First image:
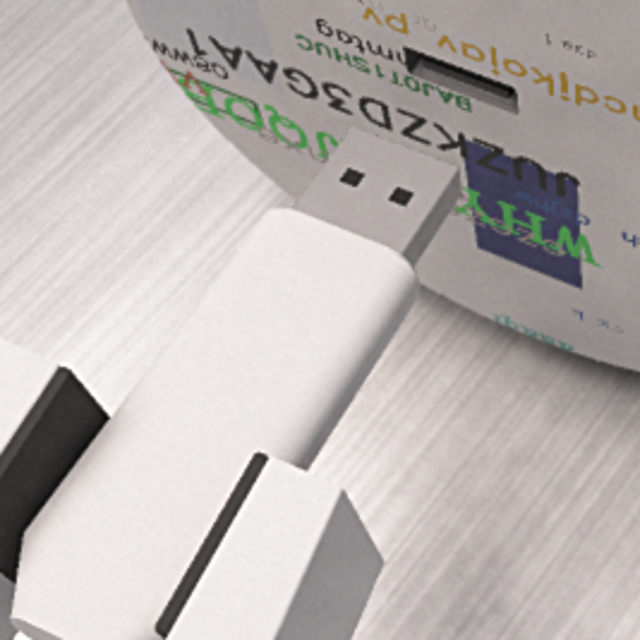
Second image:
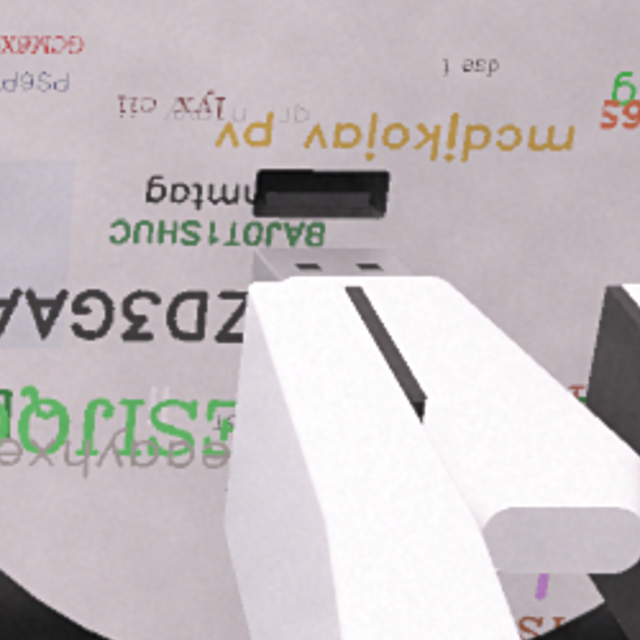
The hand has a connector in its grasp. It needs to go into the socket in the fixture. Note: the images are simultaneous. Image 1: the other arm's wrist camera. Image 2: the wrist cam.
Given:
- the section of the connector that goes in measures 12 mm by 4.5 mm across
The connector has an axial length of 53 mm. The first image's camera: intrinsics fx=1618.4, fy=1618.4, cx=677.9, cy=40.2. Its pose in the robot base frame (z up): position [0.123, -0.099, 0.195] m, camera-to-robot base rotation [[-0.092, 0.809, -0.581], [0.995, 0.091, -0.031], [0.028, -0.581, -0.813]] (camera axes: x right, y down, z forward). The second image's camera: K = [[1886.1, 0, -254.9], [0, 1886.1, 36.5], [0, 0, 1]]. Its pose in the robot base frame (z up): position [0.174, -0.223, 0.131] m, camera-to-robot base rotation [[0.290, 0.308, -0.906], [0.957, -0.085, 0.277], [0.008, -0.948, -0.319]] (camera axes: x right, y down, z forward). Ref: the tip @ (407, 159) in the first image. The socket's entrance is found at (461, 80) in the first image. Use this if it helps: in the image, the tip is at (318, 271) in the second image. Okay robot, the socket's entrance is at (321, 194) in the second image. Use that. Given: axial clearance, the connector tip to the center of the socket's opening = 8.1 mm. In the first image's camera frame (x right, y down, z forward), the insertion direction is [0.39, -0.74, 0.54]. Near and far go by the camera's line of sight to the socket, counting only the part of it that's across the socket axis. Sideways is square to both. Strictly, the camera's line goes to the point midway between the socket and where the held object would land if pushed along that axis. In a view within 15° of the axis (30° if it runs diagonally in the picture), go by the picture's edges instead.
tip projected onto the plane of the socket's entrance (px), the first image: (446, 96)
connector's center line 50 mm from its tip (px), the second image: (541, 516)

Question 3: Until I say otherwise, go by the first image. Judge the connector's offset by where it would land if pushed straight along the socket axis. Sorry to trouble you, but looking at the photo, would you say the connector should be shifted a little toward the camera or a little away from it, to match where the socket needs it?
toward
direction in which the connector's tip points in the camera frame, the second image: [0.01, -0.19, 0.98]
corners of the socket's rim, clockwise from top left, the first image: (402, 45), (516, 88), (519, 115), (407, 73)
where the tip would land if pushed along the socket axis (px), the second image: (294, 233)

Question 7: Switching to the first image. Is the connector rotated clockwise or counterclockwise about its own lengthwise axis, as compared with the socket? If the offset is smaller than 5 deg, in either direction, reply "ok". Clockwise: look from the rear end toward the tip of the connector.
ok

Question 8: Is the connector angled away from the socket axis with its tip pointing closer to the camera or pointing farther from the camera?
farther

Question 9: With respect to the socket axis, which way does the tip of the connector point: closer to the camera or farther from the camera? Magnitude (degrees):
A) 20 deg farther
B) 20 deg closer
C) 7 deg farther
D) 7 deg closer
C
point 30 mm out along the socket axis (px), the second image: (427, 347)
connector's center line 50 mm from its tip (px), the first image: (93, 611)
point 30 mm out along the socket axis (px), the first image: (304, 337)

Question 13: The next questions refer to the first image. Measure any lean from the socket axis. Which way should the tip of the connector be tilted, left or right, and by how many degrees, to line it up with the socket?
Left, 3 degrees
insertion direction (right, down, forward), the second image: [0.01, -0.32, 0.95]
